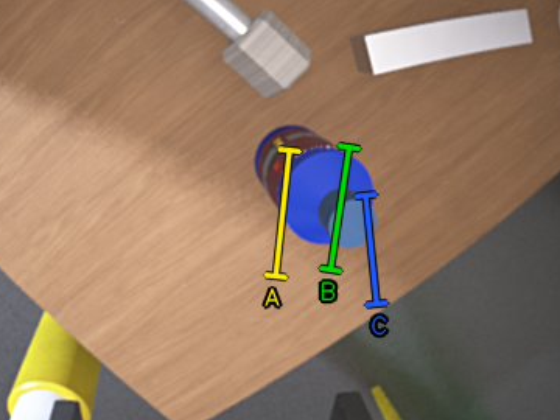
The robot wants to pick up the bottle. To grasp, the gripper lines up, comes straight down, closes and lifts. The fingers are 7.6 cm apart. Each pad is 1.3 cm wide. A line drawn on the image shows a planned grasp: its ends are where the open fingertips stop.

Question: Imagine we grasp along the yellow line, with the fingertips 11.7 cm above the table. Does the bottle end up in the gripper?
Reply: No.
